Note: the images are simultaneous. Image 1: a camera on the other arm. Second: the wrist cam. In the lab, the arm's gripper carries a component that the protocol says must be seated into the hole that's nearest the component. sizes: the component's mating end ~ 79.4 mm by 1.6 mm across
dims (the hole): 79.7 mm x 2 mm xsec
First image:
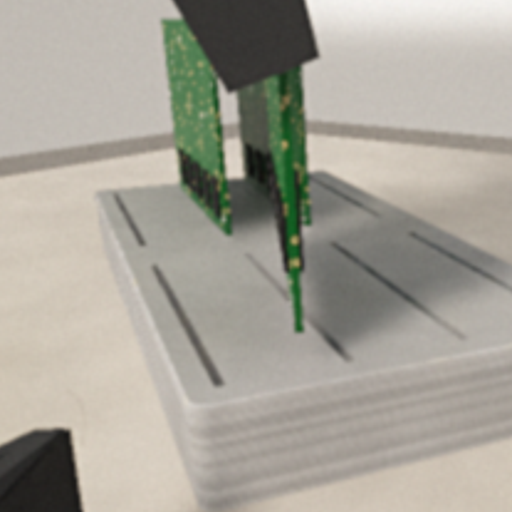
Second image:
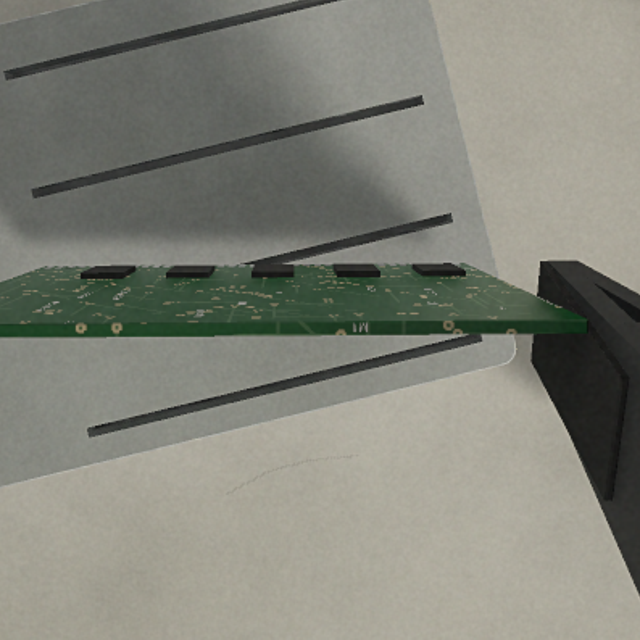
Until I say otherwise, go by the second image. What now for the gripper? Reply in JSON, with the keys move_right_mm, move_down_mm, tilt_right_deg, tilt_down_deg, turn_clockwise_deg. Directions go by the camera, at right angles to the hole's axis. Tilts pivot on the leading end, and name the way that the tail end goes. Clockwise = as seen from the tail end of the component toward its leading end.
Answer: {"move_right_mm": 0.0, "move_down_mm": 0.0, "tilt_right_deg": 0, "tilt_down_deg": 0, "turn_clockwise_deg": -13}
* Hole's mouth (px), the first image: (289, 297)
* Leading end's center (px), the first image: (287, 269)
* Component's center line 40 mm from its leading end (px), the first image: (274, 82)
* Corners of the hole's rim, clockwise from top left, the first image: (244, 255), (251, 254), (353, 357), (343, 359)
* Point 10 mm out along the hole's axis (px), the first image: (286, 254)
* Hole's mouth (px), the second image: (256, 265)
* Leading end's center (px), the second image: (255, 268)
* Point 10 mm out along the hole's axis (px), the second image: (254, 270)
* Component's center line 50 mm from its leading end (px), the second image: (241, 309)
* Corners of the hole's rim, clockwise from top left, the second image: (65, 306), (444, 214), (446, 224), (68, 316)
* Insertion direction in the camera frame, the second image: [0.00, 0.03, 1.00]
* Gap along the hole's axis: 6.7 mm
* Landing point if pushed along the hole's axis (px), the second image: (256, 265)
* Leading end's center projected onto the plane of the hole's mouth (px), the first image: (289, 297)
